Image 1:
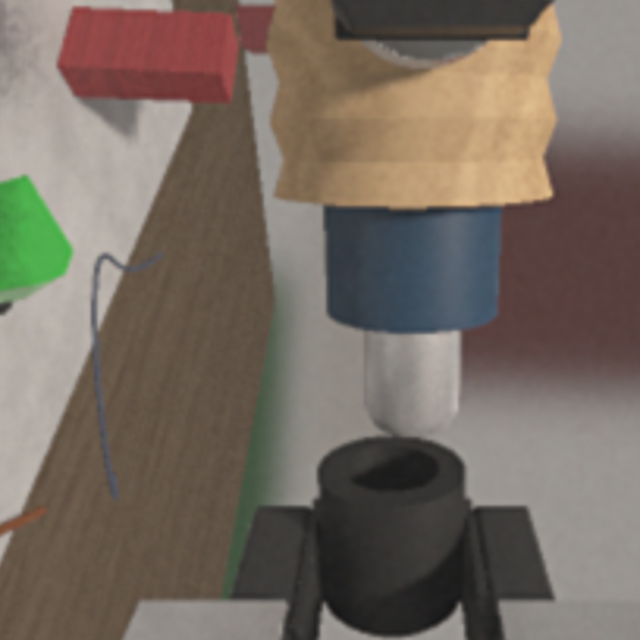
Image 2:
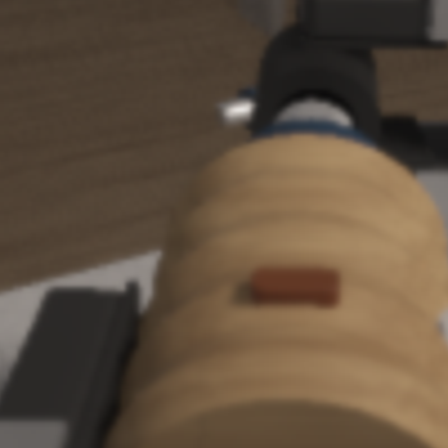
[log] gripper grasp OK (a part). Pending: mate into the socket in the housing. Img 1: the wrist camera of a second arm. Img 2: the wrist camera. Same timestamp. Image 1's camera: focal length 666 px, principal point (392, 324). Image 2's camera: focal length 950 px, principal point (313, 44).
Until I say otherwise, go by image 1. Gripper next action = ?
Shift the part 3 mm left. Then guide it straight in.
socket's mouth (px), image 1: (391, 467)
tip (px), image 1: (411, 420)
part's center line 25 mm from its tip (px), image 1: (411, 264)
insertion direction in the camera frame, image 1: [0.01, 0.96, 0.27]
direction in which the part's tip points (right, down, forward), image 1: [0.01, 0.96, 0.27]
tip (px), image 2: (312, 132)
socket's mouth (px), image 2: (315, 126)
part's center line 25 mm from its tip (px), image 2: (308, 215)
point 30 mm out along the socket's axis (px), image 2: (310, 222)
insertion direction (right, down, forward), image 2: [0.02, -0.41, 0.91]
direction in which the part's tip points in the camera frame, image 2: [0.02, -0.41, 0.91]
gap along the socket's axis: 8 mm
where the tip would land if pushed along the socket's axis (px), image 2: (313, 110)
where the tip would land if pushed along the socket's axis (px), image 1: (411, 465)
